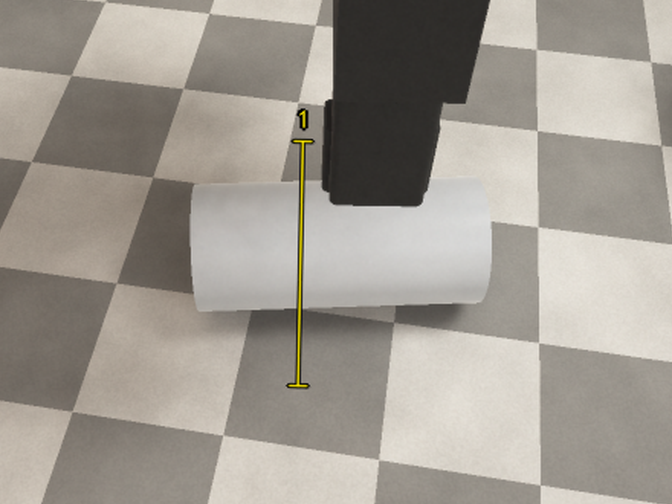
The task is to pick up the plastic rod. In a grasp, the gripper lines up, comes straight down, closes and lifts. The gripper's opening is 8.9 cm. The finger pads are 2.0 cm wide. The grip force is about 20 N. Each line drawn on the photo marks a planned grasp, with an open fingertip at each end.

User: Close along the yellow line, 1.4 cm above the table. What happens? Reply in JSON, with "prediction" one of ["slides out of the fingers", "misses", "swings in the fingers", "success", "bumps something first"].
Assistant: {"prediction": "success"}
